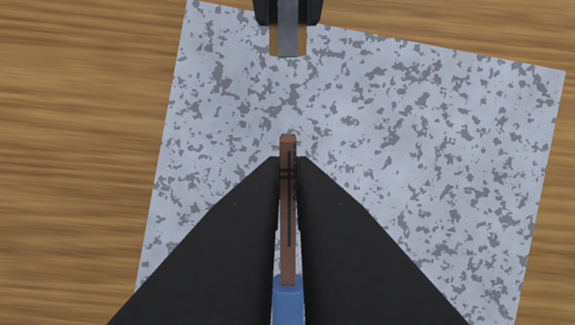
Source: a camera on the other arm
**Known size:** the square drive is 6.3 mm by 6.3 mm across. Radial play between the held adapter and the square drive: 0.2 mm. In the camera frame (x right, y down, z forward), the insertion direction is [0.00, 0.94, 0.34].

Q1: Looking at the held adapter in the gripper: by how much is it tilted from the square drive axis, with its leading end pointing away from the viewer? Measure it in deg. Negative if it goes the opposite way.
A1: 0.0
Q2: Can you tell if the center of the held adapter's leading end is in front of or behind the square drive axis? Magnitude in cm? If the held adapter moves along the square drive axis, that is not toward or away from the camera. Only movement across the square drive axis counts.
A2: 0.00 cm
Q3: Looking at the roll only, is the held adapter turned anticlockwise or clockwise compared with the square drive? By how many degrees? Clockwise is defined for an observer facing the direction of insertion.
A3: 0.0°
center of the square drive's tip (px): (287, 135)
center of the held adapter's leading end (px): (287, 56)
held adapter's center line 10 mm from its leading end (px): (287, 25)
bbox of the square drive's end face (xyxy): [280, 133, 295, 137]
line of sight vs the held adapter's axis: 85.4°
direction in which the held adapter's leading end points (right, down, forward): [0.00, 0.94, 0.34]
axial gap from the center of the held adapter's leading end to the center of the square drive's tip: 2.84 cm
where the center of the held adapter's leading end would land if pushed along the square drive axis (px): (287, 135)
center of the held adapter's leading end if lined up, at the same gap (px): (287, 56)
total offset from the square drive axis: 0.00 cm
